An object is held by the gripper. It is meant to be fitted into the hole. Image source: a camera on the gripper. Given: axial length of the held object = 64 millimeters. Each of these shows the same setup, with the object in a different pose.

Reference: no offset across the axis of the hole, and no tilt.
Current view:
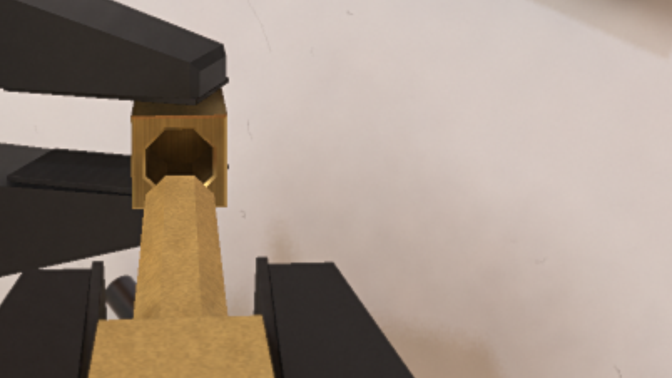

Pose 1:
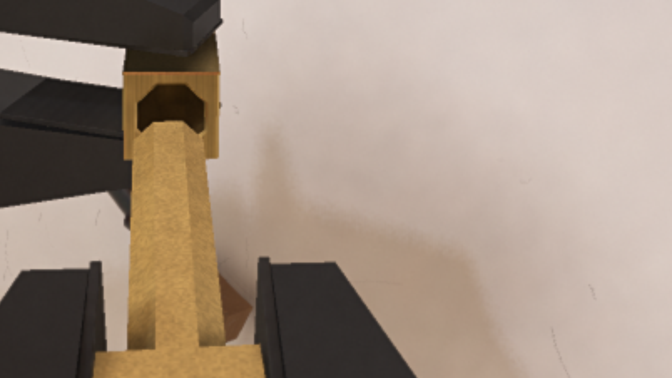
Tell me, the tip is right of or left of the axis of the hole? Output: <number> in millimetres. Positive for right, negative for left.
-0.3
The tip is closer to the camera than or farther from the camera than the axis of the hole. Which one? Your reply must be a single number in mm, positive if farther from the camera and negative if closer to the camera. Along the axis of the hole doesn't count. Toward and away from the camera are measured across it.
-4.5
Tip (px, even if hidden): (168, 150)
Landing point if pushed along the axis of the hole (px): (169, 89)
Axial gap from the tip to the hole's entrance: 20.2 mm

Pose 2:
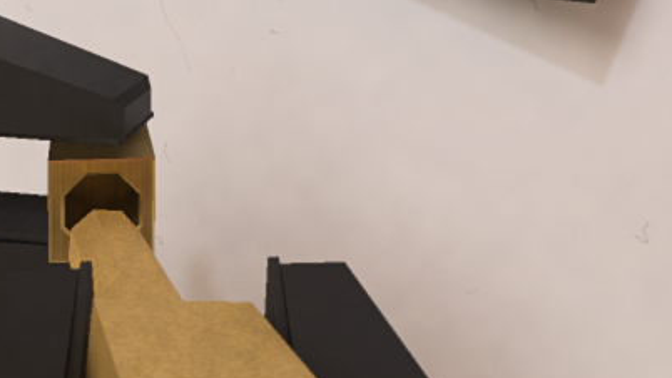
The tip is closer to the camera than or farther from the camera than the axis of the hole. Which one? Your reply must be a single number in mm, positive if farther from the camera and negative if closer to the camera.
1.8
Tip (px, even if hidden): (103, 243)
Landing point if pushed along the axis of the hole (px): (102, 224)
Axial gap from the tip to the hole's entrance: 6.9 mm

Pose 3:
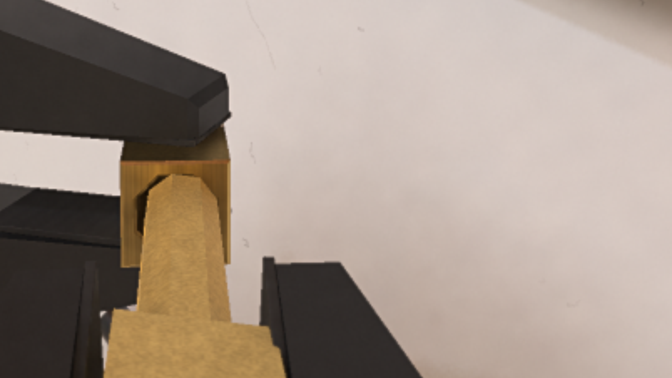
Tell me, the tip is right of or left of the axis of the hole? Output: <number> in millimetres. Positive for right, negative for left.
0.7
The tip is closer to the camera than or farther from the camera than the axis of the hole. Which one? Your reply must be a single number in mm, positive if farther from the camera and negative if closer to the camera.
-1.3
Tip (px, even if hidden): (180, 206)
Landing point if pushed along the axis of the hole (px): (180, 205)
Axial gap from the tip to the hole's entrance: 0.5 mm

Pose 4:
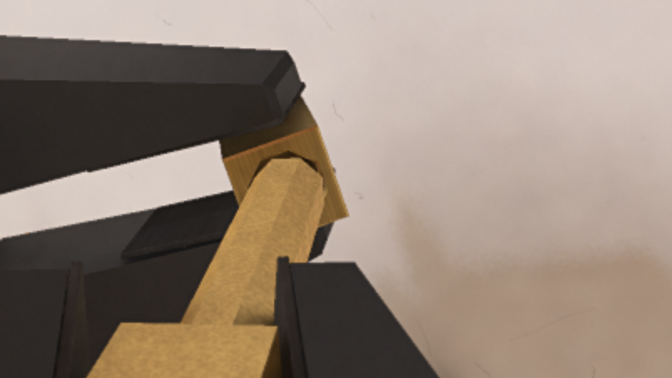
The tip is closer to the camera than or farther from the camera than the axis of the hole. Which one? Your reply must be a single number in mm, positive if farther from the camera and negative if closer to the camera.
-4.0
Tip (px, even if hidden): (290, 189)
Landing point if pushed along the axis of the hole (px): (280, 162)
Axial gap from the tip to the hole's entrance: 11.5 mm

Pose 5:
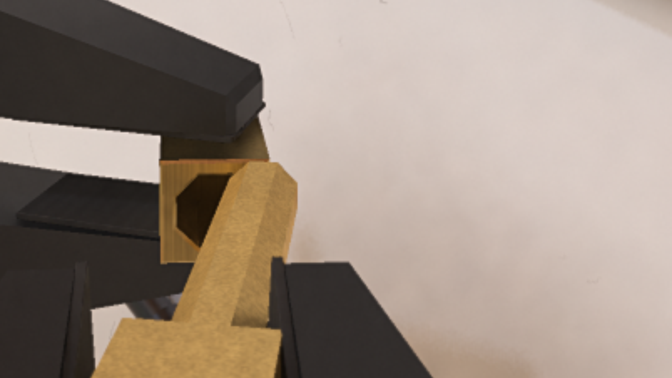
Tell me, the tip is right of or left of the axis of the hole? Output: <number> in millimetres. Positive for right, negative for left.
6.8
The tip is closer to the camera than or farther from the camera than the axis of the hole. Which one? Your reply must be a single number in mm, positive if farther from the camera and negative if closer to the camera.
-2.2
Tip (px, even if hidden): (263, 192)
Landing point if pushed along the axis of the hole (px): (263, 189)
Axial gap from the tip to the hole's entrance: 1.1 mm

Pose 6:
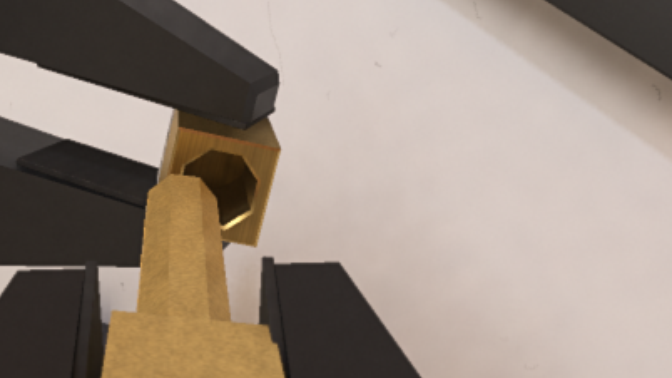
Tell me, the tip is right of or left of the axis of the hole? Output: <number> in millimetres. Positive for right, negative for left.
-5.1
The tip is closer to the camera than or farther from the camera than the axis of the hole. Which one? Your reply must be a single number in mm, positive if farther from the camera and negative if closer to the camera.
0.0
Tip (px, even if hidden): (180, 206)
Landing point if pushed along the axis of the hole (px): (180, 192)
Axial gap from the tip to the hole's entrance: 5.6 mm
